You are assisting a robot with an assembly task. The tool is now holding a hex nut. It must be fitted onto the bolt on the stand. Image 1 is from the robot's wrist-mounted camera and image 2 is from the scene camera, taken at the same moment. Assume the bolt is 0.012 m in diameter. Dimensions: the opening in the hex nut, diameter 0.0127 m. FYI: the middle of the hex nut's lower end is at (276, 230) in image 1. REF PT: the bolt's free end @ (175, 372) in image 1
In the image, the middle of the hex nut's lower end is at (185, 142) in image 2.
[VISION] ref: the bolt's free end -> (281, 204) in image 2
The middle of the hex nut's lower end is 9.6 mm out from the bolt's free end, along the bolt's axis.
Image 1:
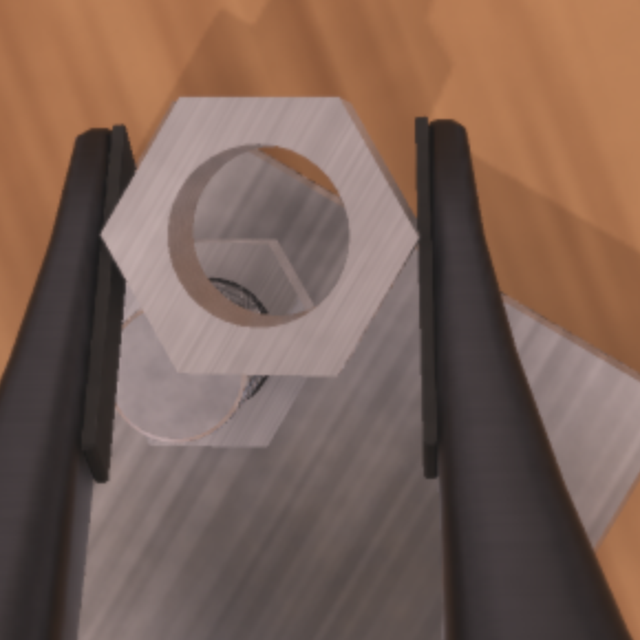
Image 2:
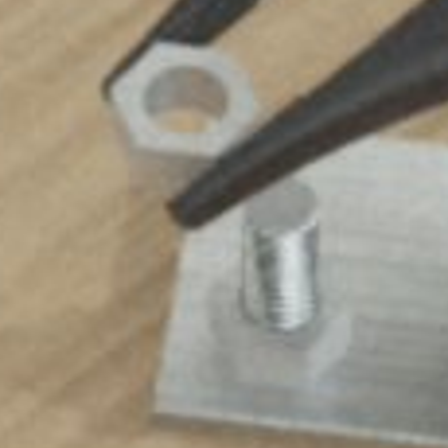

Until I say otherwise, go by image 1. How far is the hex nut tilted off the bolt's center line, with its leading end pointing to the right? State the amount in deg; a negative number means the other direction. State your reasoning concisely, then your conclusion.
Leading end at (276, 230)
10 mm back along its center line: (258, 235)
If it were straight, that would be at (265, 235)
The difference has a component of 6.6 px to the left
At about 14.39 px/mm, that's 6.6 / 14.39 = 0.5 mm
Its back end leans asin(0.5 / 10) = 3° that way, so its leading end points to the right
=> 3
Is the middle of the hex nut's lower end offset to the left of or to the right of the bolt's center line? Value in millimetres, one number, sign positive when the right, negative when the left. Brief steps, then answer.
Leading end at (276, 230), bolt at (175, 372)
Gap along the axis ≈ 9.6 mm
Pushed straight on, it lands at (286, 227)
Its miss has a component of 111.1 px to the right
Scale that way ≈ 12.31 px/mm
Offset = 111.1 / 12.31 = 9.0 mm
=> 9.0
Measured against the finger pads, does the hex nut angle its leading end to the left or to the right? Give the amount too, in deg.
3° right
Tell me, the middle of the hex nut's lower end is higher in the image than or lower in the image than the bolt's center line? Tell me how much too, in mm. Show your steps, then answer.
Leading end at (276, 230), bolt at (175, 372)
Gap along the axis ≈ 9.6 mm
Pushed straight on, it lands at (286, 227)
Its miss has a component of 145.4 px toward the top of the picture
Scale that way ≈ 12.36 px/mm
Offset = 145.4 / 12.36 = 11.8 mm
=> 11.8 mm higher
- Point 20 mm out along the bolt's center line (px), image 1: (134, 404)
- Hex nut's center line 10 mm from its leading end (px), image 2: (186, 100)
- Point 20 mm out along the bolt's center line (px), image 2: (283, 117)
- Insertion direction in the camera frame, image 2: [-0.04, 0.55, 0.83]
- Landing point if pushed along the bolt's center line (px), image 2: (185, 183)
